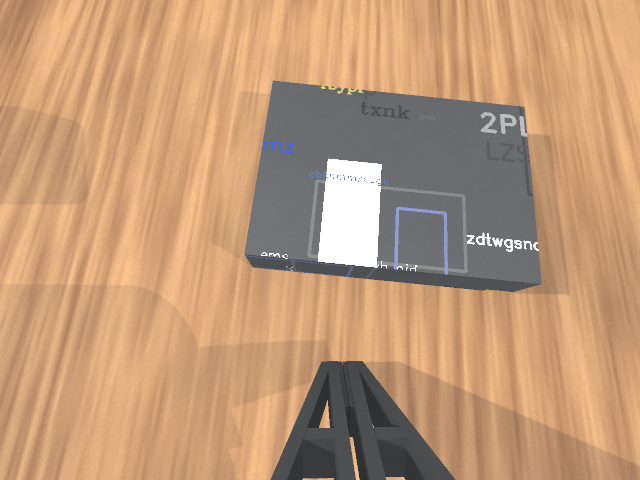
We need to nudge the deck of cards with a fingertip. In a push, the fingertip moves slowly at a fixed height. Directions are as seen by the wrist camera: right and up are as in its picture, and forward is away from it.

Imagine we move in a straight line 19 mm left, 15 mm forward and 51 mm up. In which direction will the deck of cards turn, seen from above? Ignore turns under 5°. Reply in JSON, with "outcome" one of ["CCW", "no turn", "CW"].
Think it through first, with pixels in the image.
The push goes from [341, 374] to [280, 200].
In the image, it goes mostly up.
The center of mass is at [390, 186].
The push's line passes left of the center of mass.
Pushing up, left of the center of mass, turns it clockwise.
Answer: {"outcome": "CW"}
